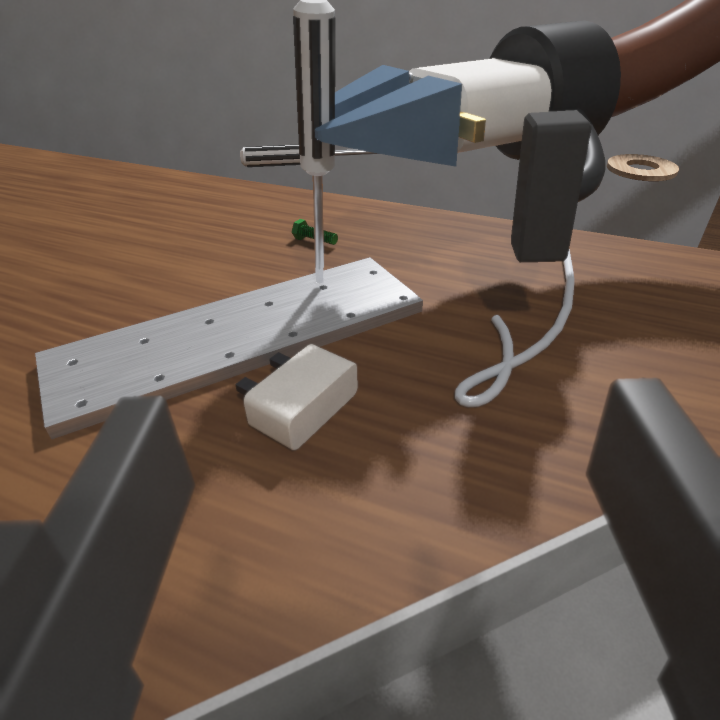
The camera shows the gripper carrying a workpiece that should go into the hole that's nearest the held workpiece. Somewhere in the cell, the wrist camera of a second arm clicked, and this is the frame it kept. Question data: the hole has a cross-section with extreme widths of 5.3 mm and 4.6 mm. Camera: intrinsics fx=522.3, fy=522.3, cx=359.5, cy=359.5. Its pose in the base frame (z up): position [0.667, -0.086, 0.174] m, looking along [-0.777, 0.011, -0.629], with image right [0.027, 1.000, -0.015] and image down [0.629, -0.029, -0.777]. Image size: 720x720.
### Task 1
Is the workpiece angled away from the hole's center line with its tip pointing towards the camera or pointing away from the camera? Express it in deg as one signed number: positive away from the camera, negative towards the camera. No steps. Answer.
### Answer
5

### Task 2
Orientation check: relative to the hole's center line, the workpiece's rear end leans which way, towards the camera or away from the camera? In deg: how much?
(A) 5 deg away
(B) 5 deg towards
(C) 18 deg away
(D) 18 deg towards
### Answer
B

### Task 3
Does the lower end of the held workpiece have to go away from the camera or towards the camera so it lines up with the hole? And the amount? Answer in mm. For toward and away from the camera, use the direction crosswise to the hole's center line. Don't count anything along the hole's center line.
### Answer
Towards, 2 mm

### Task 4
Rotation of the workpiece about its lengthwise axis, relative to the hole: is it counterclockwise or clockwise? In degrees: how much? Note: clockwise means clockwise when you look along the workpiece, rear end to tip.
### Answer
Hard to tell from this view: somewhere between 22 deg clockwise and 30 deg counterclockwise. I'd look again from closer, or from another side.
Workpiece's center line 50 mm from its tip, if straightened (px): (313,197)
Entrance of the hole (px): (323,287)

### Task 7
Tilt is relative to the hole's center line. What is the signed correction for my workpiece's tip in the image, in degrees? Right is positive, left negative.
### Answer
2°

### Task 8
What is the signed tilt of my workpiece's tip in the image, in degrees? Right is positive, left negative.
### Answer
-2°

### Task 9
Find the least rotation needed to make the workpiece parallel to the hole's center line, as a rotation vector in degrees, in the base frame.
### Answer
[3, -5, 0]

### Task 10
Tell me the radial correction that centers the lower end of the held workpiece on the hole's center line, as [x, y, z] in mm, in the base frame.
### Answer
[1.5, 1.8, 0.0]
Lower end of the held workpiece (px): (319,281)
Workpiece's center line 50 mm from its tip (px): (318,201)
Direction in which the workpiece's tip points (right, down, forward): [-0.04, 0.72, 0.69]
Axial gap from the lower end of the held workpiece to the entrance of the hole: 3 mm
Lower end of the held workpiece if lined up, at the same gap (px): (322,282)
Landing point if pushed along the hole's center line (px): (320,286)

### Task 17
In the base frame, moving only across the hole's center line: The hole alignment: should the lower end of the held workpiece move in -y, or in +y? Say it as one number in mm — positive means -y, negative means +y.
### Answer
-2
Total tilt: 6 deg
